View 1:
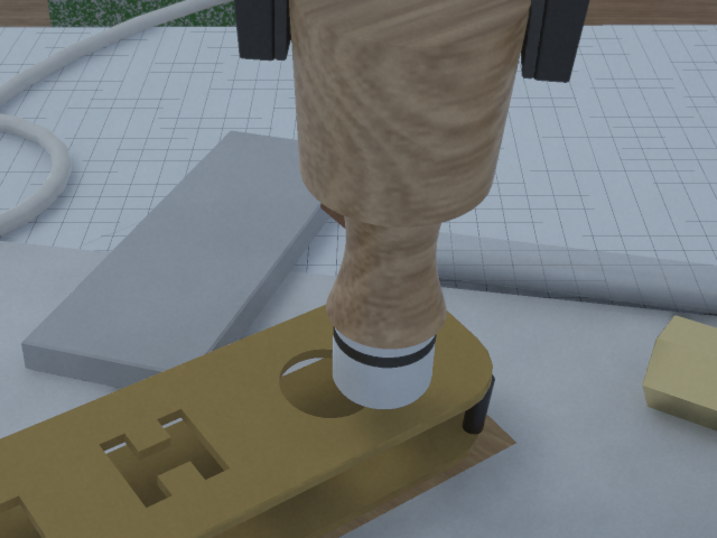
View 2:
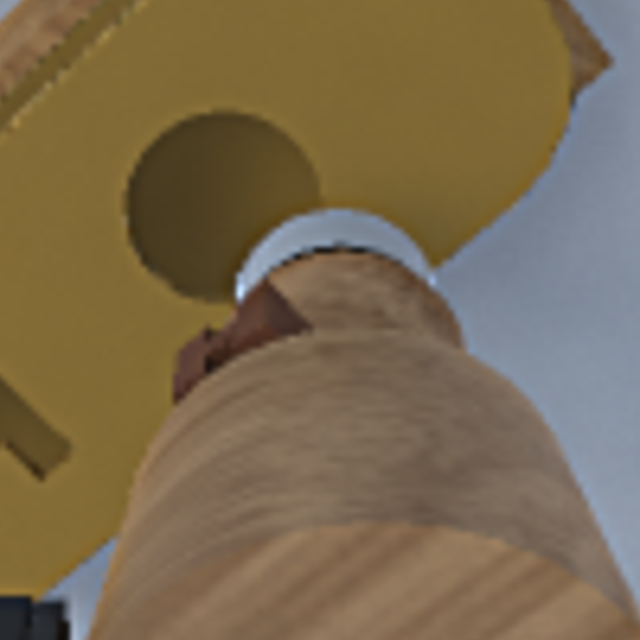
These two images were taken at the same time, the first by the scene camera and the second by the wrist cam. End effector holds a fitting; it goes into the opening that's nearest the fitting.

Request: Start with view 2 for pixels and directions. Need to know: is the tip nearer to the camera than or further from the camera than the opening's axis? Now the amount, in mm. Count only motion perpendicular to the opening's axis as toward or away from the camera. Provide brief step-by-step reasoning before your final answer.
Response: View 2: tip at [336, 304], opening at [223, 210]
View 1: tip at [381, 375], opening at [327, 382]
Let g be the gap along the axis, d the offset away from view 2's camera, and s the offset to the right in view 2
s ≈ 9.6 mm
In view 2 it looks 10.7 mm out along the axis: 0.3 g + 0.95 d - 0.08 s = 10.7
In view 1 it looks 3.0 mm out along the axis: 0.71 g - 0.7 d + 0.12 s = 3.0
Solving: g = 11.1 mm, d = 8.6 mm
Answer: Further, 8.6 mm

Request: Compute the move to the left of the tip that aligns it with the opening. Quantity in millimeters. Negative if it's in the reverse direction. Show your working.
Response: Tip at [336, 304], opening at [223, 210]
Gap along the axis ≈ 10.9 mm
Pushed straight in, it lands at [326, 269]
Its miss has a component of 90.1 px to the right
Scale that way ≈ 9.37 px/mm
Offset = 90.1 / 9.37 = 9.6 mm
Answer: 9.6

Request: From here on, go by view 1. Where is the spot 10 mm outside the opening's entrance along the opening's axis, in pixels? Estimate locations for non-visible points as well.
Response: [331, 349]

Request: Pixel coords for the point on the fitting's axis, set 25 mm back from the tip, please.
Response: [388, 282]

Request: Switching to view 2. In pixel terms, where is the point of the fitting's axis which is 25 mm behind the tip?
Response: [343, 400]

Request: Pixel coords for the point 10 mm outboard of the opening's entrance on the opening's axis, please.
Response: [227, 241]

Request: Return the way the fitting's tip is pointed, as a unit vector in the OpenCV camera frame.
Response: [0.00, -0.53, 0.85]

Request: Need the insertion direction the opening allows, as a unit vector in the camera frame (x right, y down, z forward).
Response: [-0.06, -0.53, 0.85]

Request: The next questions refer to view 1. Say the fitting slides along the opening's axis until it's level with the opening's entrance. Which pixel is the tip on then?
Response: [375, 411]
